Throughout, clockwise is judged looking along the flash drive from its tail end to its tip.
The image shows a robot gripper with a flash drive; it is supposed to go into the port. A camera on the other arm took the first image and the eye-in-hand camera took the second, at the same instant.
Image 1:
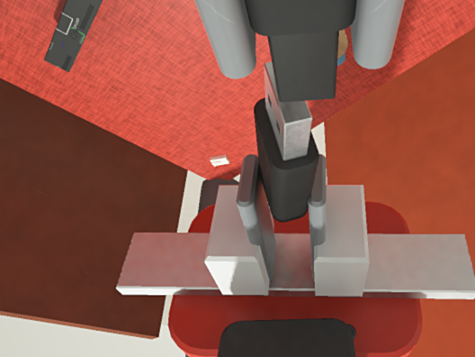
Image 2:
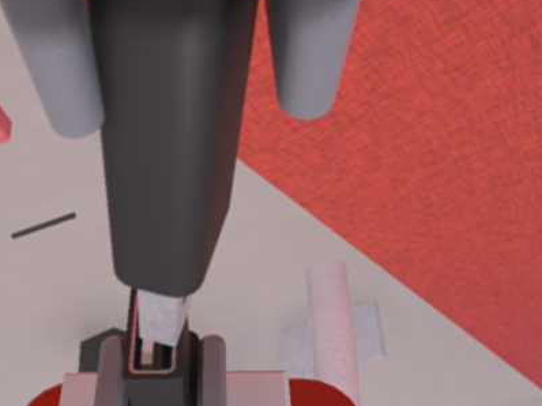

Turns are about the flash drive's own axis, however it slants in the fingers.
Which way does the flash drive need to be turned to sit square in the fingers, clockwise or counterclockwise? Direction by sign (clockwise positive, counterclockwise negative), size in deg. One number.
-18.4
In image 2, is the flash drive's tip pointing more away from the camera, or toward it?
away
